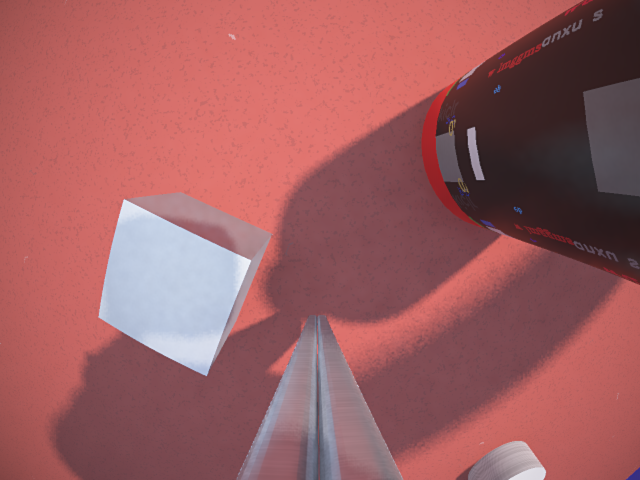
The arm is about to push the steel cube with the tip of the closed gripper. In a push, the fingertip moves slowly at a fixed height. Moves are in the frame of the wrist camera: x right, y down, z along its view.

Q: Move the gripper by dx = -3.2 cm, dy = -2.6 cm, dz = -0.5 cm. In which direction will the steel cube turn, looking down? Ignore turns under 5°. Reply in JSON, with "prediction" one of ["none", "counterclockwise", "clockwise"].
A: {"prediction": "counterclockwise"}

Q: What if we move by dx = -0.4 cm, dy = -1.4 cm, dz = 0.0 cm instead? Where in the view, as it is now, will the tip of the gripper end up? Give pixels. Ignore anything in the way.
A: (304, 290)

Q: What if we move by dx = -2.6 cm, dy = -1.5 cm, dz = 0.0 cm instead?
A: (238, 286)

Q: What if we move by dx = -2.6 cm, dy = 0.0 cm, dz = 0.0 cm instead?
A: (241, 328)

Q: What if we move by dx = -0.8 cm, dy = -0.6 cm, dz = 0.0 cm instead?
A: (293, 312)
